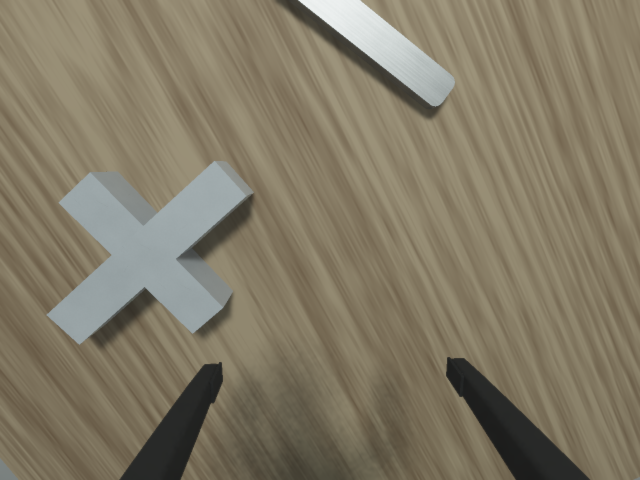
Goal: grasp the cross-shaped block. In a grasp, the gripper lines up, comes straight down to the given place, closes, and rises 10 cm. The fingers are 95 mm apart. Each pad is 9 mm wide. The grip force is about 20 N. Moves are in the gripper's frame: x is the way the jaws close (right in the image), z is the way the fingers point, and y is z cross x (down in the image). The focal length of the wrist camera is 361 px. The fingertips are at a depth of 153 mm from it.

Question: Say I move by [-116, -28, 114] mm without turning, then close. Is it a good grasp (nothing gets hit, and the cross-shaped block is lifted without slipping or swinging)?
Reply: Yes

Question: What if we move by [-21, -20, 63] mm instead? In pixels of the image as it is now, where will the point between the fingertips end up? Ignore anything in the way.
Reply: [291, 278]

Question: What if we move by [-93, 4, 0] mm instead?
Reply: [114, 382]

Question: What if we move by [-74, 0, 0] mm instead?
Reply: [160, 372]

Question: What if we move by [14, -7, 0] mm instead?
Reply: [369, 353]

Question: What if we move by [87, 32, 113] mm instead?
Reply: [439, 322]

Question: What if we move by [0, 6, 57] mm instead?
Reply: [328, 323]

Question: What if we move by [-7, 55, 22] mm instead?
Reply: [318, 442]
